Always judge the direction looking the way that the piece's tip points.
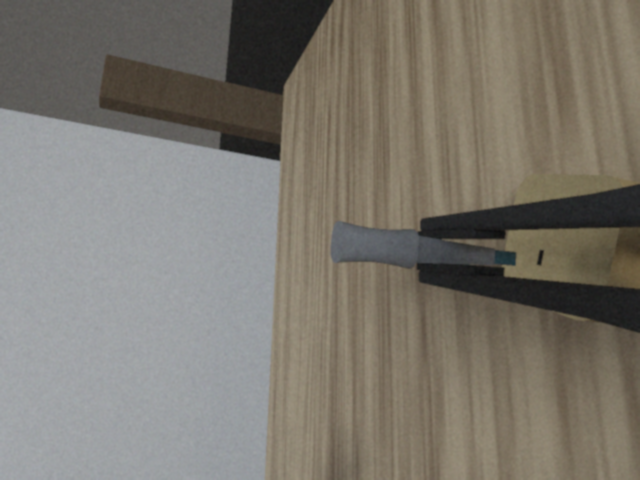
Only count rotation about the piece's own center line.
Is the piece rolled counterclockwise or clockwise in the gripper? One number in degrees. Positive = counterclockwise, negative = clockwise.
0
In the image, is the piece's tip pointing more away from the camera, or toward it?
Away
